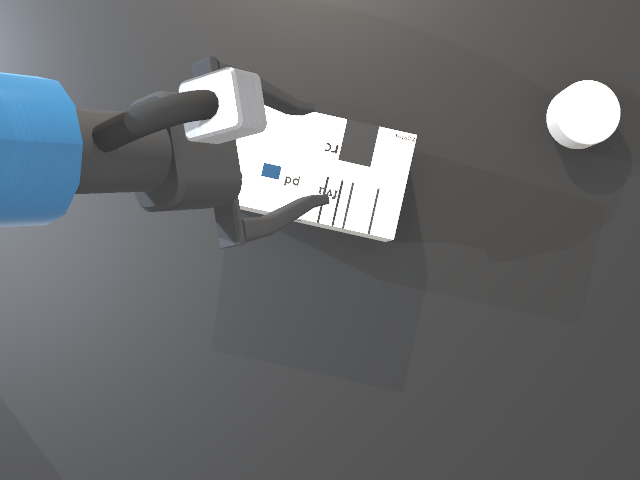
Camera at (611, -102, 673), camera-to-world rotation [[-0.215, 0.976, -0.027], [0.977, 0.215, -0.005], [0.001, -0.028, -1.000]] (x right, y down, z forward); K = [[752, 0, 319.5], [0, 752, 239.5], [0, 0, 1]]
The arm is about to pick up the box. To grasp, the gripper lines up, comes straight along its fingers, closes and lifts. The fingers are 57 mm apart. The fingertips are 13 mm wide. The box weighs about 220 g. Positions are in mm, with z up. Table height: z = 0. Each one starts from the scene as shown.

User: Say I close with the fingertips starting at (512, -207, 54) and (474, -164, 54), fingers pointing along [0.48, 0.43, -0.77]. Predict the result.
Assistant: It slips out as the fingers close.

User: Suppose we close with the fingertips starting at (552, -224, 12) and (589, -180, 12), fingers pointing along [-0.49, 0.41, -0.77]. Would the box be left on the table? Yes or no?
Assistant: Yes
